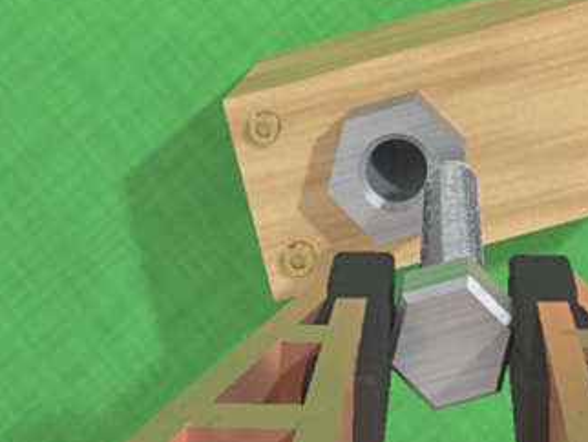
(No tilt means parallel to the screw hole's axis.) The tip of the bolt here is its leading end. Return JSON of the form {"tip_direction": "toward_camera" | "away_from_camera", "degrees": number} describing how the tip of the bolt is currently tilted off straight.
{"tip_direction": "toward_camera", "degrees": 2}

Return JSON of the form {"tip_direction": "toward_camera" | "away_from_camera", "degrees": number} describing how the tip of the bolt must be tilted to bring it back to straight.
{"tip_direction": "away_from_camera", "degrees": 2}

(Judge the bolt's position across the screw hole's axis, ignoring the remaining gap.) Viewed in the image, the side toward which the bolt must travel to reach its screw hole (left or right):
Left
